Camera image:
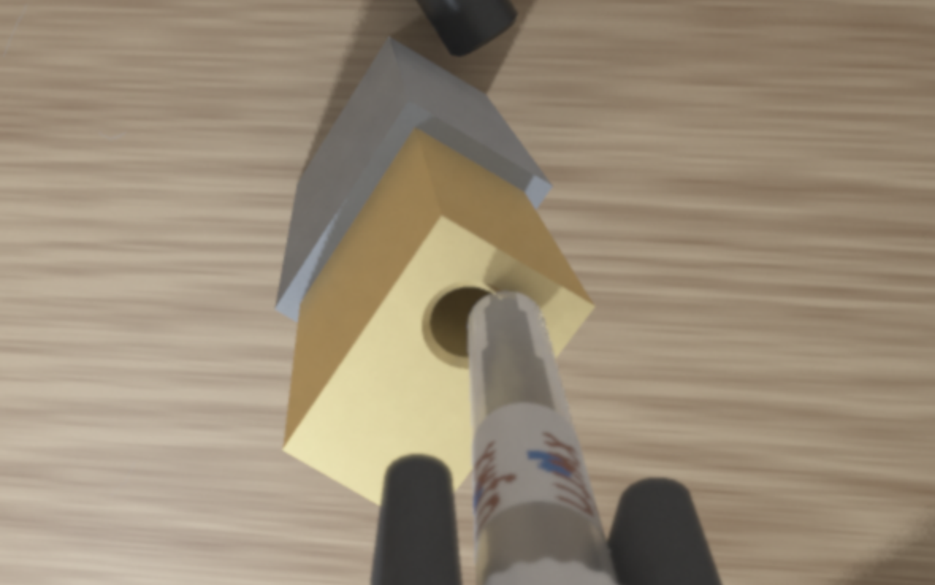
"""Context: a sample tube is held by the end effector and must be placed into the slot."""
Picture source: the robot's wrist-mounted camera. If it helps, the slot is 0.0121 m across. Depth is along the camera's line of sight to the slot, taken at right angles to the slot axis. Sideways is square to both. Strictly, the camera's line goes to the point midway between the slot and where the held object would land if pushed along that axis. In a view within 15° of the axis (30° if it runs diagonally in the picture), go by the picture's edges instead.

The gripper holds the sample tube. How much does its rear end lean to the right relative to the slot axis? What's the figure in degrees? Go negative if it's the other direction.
-4

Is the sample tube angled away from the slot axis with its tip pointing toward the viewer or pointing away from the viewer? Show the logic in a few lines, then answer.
If it were straight, the sample tube would be seen about 24° from end-on
It's seen about 17° from end-on
Its rear end leans 24 - 17 = 7° toward the viewer, so its tip points away from the viewer
Answer: Away

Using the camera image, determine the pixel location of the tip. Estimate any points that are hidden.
(506, 325)

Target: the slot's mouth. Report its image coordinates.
(469, 325)

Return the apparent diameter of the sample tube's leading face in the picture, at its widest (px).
70 px

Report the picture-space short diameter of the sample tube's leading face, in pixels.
65 px

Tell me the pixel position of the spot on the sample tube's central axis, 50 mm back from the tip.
(527, 465)

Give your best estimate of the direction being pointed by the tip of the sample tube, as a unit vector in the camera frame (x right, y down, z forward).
[0.21, -0.20, 0.96]

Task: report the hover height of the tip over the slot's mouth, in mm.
2.9 mm

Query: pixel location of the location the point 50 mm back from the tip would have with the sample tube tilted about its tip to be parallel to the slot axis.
(573, 504)

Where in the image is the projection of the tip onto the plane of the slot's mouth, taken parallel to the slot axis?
(503, 318)
